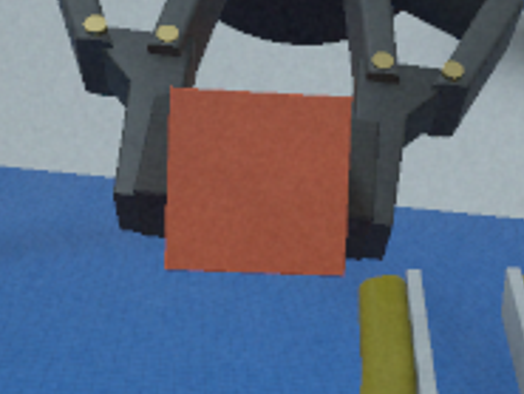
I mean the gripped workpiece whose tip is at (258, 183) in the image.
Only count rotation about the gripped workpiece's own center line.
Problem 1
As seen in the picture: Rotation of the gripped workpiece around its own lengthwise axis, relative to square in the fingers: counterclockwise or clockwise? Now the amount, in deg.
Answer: 4° counterclockwise

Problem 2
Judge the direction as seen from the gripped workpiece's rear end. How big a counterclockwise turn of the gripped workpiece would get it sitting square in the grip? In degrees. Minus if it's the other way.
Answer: 4
